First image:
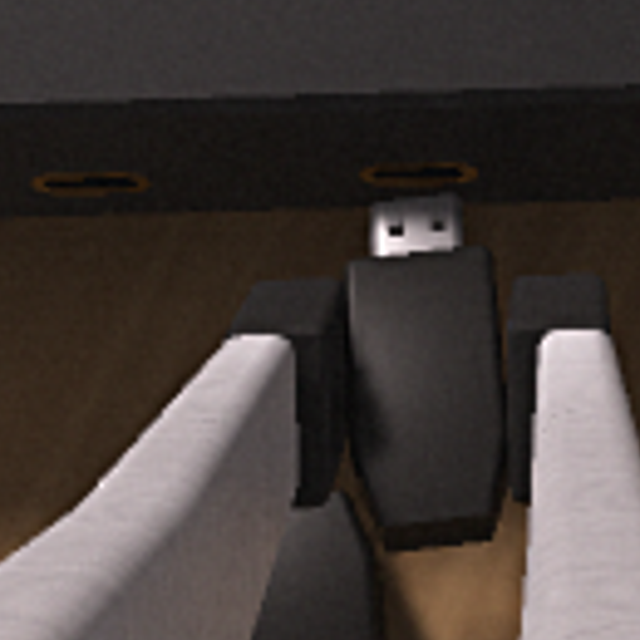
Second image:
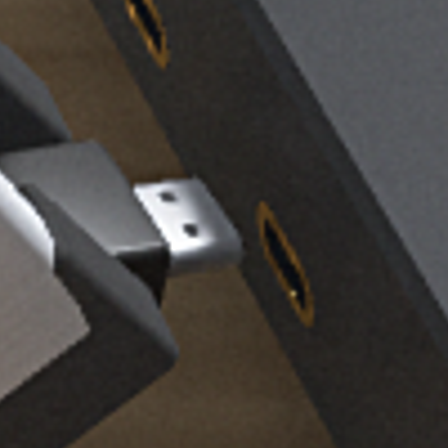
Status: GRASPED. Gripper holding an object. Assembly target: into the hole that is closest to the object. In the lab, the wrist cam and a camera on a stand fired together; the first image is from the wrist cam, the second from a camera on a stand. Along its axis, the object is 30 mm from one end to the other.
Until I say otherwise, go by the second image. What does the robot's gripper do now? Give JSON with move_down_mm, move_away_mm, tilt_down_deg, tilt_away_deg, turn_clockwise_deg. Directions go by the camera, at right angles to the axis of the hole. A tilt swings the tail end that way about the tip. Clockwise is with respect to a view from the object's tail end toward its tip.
{"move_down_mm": 3.9, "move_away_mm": 4.2, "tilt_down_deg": 5, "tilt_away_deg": 13, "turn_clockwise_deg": -2}
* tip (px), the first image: (415, 203)
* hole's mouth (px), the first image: (418, 173)
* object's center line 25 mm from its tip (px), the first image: (434, 473)
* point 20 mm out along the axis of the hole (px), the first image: (412, 393)
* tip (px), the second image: (219, 221)
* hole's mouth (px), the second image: (285, 263)
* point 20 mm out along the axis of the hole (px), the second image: (9, 334)
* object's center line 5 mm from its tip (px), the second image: (153, 232)
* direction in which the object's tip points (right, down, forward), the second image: [0.92, -0.16, 0.36]
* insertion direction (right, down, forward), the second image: [0.96, -0.25, 0.15]
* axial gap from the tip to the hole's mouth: 5 mm
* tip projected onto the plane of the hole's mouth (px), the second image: (286, 204)
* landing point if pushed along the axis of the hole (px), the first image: (416, 151)

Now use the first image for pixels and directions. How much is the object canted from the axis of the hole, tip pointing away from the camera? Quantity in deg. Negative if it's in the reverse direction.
13

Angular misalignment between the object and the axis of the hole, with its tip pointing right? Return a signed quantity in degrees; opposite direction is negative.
-5
